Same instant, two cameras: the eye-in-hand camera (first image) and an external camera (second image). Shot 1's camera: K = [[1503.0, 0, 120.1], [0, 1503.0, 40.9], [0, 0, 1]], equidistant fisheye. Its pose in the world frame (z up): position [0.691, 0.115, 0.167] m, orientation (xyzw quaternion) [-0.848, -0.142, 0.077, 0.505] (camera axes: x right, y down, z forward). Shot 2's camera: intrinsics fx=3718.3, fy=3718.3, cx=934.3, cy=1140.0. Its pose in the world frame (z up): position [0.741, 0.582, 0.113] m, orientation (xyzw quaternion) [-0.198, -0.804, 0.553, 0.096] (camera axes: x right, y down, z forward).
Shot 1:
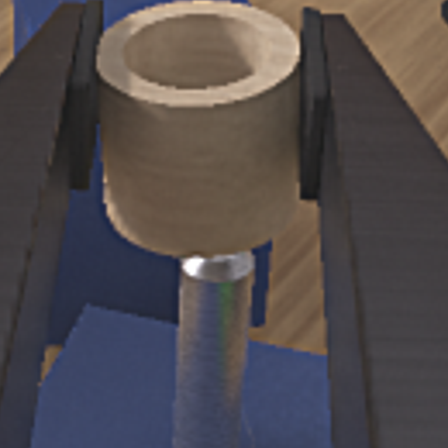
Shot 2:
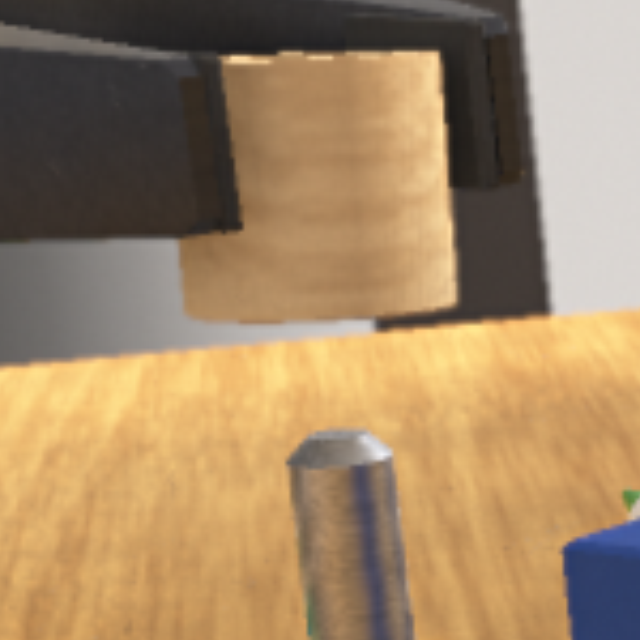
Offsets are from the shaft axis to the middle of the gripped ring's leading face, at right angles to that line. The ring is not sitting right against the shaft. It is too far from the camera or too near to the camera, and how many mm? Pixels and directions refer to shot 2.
Too far from the camera, by 4.7 mm.
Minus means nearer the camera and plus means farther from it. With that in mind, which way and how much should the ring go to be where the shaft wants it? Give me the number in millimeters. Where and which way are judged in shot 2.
-4.7 mm
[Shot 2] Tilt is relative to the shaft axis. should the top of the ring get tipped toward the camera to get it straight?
yes
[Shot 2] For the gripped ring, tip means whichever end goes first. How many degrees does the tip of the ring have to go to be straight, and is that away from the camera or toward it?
3.6°, away from the camera
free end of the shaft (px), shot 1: (218,247)
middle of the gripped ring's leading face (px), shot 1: (202,200)
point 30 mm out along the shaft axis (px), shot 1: (230,40)
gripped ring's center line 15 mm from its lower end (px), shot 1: (198,96)
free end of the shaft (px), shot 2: (336,434)
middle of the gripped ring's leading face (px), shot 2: (321,310)
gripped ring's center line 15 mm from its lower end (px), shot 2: (307,132)
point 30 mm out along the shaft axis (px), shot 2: (292,78)
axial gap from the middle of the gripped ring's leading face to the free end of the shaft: 10.0 mm
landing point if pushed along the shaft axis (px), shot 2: (335,424)
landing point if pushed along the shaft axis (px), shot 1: (199,265)
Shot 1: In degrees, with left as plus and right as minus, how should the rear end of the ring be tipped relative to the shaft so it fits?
-4.1°
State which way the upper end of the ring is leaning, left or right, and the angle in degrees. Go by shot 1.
Left, 4.1 degrees
